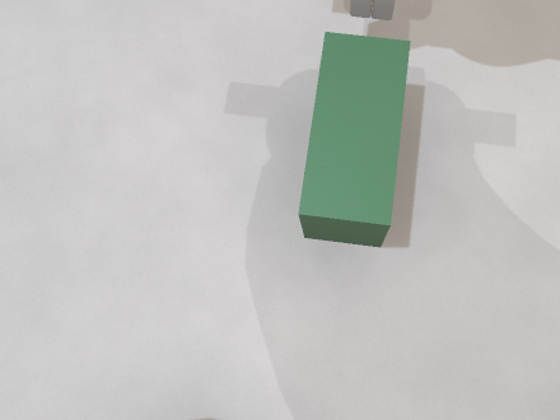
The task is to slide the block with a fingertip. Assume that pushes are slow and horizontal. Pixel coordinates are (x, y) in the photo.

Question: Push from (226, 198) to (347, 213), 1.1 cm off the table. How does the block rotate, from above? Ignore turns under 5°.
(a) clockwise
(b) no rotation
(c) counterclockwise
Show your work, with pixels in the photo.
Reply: In the photo, it goes mostly right.
The center of mass is at (354, 145). Projected to the push's height, it's at (353, 153).
The push's line passes below the center of mass.
Pushing right, below the center of mass, turns it counterclockwise.
Answer: c
